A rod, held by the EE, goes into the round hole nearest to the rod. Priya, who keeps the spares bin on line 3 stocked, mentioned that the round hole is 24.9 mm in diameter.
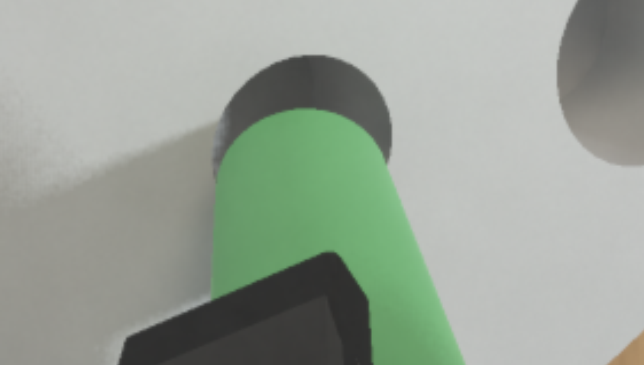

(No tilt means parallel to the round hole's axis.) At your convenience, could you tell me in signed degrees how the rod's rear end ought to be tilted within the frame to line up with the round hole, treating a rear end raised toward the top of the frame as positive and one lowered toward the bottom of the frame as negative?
+6°

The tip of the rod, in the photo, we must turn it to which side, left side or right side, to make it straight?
left

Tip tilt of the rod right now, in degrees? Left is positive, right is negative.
-15°

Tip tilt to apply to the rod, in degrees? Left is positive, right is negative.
+15°

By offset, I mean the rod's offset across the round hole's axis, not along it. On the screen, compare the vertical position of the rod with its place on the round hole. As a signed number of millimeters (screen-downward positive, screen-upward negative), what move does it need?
-3.4 mm

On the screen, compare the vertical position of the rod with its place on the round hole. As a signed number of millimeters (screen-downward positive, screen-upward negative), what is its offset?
+3.4 mm

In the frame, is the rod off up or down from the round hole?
down

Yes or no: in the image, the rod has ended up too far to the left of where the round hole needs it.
Yes

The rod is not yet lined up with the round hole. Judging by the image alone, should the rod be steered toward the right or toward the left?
Toward the right

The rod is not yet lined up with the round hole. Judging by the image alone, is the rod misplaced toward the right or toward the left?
Toward the left
